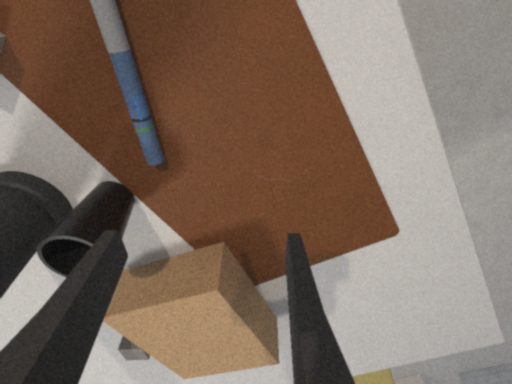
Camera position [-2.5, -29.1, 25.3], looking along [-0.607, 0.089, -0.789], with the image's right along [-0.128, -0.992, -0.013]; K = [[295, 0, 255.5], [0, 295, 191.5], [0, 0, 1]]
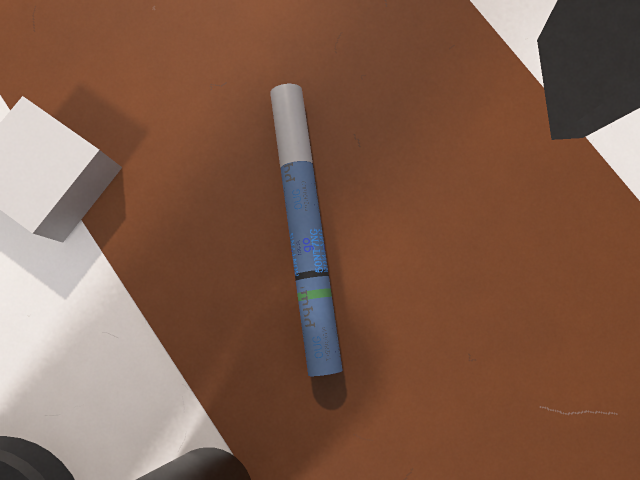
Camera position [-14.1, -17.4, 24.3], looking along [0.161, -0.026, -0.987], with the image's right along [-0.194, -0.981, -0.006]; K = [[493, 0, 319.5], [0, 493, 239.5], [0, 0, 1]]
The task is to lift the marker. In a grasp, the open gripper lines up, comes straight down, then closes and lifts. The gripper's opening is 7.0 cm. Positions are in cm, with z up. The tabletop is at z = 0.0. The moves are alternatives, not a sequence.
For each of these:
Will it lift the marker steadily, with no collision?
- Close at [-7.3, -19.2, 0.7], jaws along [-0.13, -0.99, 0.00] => Yes
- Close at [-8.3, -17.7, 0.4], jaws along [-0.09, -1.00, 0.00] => Yes
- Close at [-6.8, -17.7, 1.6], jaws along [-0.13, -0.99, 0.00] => No
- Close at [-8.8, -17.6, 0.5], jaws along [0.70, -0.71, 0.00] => Yes
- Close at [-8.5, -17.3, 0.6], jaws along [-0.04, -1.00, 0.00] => Yes
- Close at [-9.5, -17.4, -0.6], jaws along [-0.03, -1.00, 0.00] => No
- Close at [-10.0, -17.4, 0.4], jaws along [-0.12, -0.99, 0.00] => Yes
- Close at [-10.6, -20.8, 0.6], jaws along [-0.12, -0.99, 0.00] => No
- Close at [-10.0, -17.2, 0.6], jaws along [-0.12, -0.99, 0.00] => Yes
